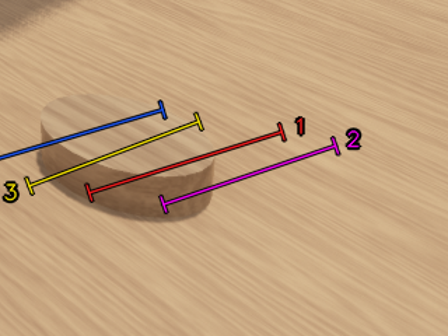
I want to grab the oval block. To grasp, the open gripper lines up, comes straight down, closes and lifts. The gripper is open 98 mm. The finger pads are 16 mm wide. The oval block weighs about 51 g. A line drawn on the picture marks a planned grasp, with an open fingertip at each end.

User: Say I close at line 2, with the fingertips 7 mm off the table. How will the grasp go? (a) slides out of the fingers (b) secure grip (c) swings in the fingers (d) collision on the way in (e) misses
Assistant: d
